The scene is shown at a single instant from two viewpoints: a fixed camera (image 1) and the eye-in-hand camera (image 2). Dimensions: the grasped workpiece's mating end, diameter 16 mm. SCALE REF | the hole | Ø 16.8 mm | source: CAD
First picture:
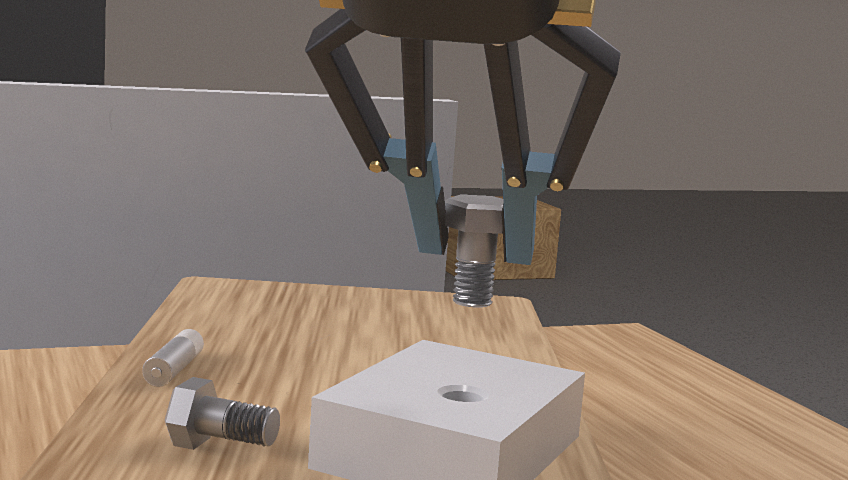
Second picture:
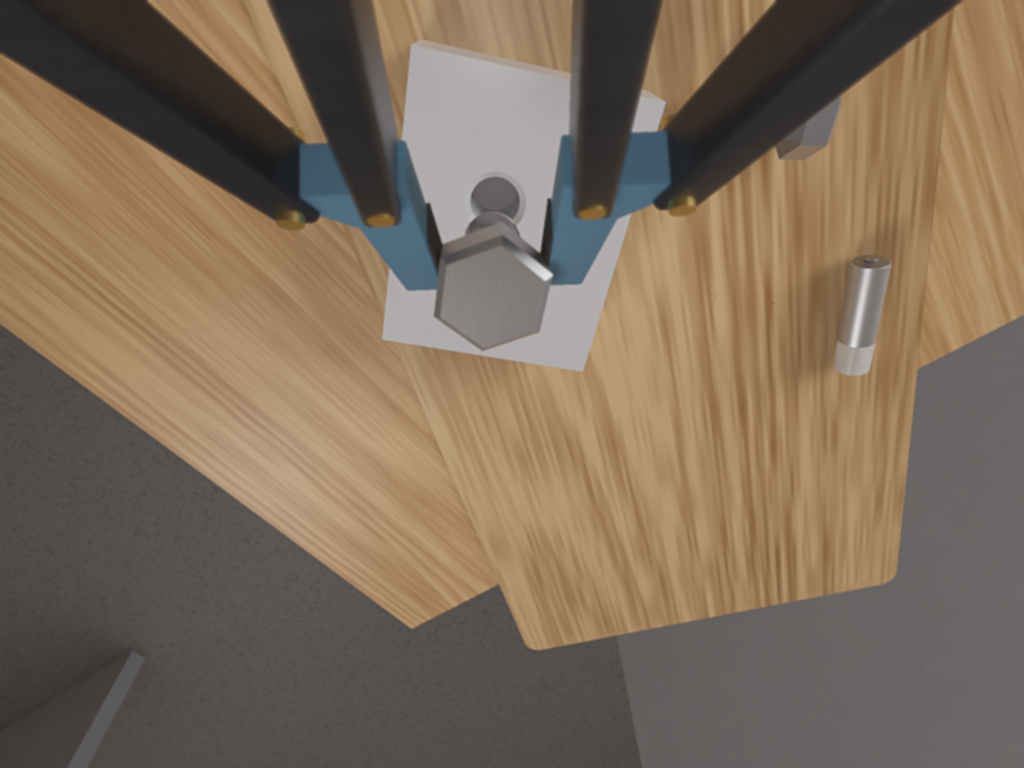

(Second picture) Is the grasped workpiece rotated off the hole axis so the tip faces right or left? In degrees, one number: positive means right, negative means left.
0

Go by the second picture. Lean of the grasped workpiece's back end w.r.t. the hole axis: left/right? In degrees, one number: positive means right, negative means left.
0

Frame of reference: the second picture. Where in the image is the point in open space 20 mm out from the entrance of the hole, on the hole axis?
(495, 222)

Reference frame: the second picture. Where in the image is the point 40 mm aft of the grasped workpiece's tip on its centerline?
(492, 297)

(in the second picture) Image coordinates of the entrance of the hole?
(495, 203)

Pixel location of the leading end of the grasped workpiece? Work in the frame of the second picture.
(492, 238)

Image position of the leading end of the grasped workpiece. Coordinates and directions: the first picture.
(472, 302)

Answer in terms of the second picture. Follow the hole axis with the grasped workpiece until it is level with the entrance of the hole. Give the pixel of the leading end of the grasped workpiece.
(492, 200)

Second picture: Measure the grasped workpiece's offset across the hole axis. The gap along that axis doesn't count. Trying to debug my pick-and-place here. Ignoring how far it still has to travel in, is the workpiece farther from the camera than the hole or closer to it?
Closer

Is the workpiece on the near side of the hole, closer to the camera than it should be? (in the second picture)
Yes

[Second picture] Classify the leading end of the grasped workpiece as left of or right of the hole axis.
left

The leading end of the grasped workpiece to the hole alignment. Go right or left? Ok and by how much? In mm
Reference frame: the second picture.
right, 0.9 mm

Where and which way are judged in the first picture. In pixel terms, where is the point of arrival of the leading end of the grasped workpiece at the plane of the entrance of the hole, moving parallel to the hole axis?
(464, 394)

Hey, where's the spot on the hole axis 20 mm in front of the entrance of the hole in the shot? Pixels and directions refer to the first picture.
(467, 345)

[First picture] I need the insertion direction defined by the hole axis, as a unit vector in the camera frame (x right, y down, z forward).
[-0.07, 0.98, 0.20]

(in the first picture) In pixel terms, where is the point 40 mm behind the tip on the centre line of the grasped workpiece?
(480, 202)

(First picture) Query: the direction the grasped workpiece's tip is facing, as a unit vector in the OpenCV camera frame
[-0.07, 0.98, 0.20]

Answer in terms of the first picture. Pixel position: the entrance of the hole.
(463, 393)
